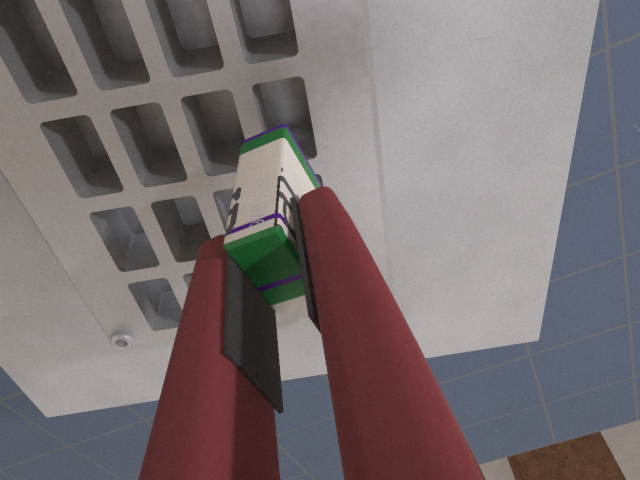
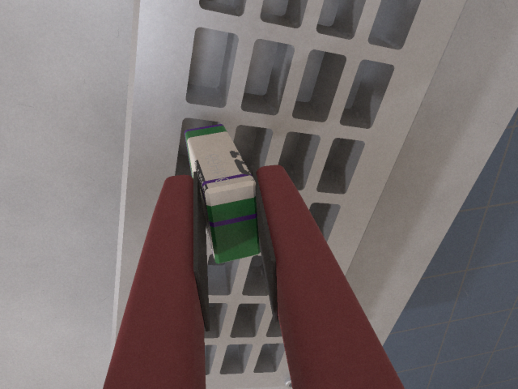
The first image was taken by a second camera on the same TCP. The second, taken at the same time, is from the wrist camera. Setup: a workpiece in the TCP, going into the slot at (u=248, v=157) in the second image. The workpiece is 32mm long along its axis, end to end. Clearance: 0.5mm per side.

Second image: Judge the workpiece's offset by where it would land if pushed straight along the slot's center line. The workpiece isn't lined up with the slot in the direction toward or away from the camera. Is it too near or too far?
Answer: Too near

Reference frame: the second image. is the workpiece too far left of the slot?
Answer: yes

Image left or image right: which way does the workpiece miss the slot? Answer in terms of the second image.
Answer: Image left

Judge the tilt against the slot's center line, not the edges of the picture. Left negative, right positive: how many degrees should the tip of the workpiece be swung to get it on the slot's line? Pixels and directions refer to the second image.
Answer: 5°

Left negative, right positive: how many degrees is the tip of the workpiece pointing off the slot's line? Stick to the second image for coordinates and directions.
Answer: -5°

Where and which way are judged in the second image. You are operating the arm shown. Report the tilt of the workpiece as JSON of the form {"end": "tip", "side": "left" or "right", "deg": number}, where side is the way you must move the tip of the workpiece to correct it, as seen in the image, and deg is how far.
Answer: {"end": "tip", "side": "right", "deg": 5}

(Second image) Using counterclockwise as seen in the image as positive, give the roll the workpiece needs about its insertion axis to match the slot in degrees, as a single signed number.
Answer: -16
